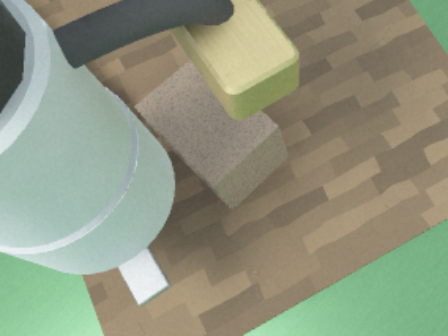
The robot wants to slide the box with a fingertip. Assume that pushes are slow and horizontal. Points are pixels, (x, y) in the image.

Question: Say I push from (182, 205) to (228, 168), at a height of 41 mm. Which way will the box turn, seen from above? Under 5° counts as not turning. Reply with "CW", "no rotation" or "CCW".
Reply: CCW
